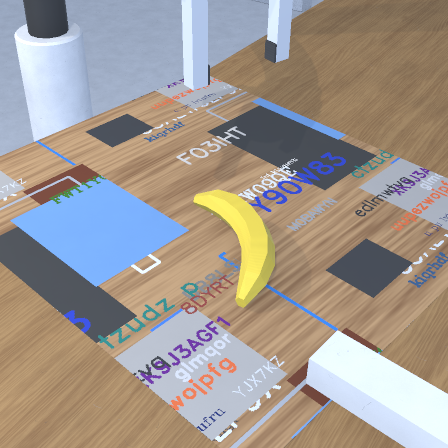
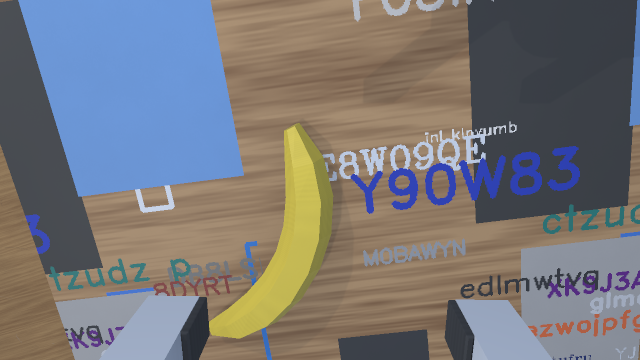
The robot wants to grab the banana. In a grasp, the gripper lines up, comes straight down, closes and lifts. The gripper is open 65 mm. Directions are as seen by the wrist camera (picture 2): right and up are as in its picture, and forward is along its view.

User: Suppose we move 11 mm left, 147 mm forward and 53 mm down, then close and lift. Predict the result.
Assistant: A finger hits the banana on the way in.

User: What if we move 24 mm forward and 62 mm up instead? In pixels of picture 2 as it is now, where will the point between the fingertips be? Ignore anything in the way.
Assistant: [325, 106]

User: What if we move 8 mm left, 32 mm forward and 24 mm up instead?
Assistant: [303, 217]

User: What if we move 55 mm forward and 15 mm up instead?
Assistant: [324, 236]

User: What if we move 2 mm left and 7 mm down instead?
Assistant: [318, 342]

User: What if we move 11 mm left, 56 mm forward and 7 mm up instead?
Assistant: [297, 254]
